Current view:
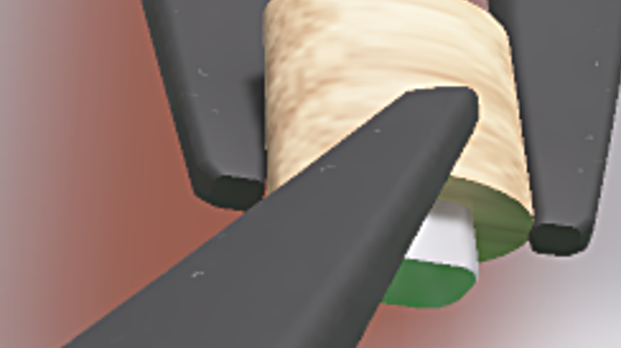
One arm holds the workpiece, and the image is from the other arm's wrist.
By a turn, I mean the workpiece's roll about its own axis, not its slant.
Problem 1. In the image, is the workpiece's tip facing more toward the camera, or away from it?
toward
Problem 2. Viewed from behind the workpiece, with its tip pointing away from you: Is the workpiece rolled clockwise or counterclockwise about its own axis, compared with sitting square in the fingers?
counterclockwise
